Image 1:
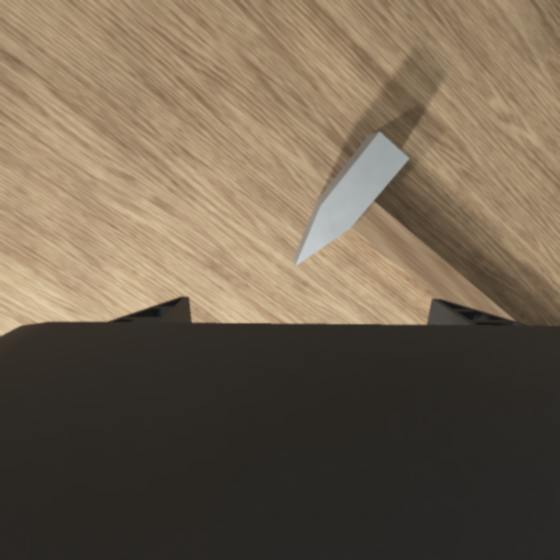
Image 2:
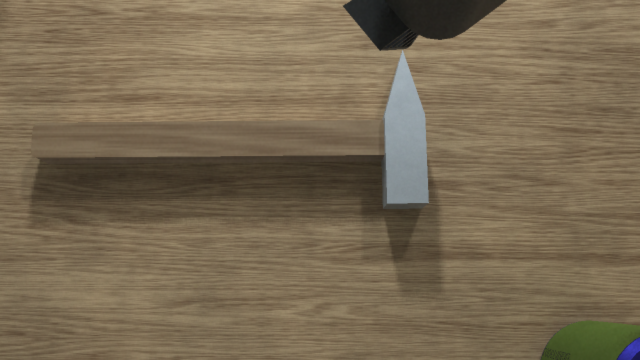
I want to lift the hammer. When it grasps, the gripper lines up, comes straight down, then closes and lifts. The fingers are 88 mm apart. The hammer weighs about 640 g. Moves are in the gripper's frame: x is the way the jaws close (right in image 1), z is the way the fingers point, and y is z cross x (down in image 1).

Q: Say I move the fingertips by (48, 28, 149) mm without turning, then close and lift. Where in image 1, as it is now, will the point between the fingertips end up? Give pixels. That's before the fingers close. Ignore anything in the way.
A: (351, 262)

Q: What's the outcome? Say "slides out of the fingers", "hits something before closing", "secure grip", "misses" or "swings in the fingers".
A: hits something before closing

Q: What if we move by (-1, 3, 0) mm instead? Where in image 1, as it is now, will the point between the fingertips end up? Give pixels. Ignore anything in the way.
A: (307, 320)

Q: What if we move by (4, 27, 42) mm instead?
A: (309, 322)

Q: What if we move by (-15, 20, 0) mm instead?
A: (270, 358)

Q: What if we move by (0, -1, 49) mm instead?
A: (302, 267)
